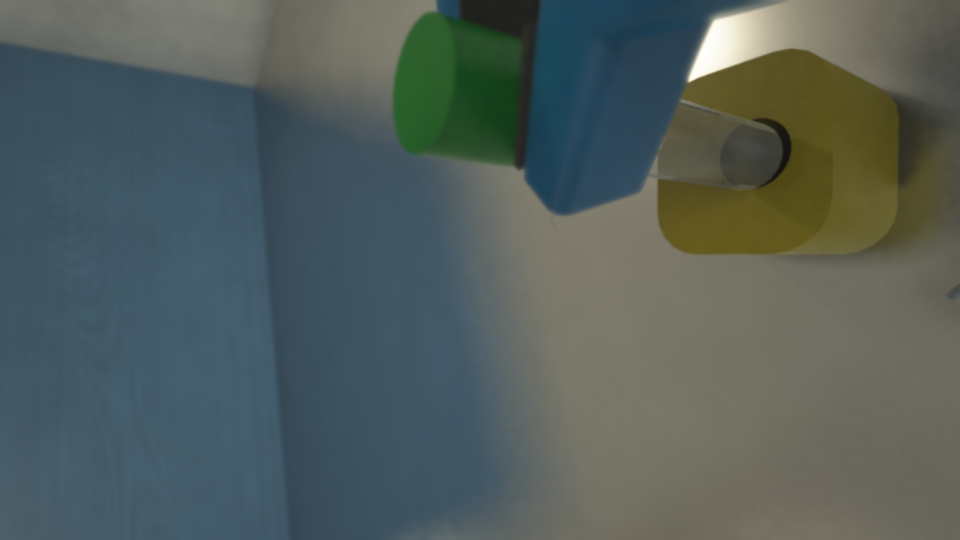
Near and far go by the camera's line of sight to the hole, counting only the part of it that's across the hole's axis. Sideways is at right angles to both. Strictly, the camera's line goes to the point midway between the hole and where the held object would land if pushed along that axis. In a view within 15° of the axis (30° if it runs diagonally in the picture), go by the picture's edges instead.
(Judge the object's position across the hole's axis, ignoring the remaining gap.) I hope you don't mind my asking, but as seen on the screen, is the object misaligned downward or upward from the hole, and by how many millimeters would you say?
Downward, 0.8 mm
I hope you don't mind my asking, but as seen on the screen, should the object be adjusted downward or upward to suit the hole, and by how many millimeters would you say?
Upward, 0.8 mm
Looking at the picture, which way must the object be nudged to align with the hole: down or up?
Up
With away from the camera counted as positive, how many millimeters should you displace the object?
1.8 mm
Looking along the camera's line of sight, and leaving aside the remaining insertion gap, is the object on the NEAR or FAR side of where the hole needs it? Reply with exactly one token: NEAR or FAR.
NEAR
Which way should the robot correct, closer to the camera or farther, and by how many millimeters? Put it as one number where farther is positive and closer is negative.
+1.8 mm
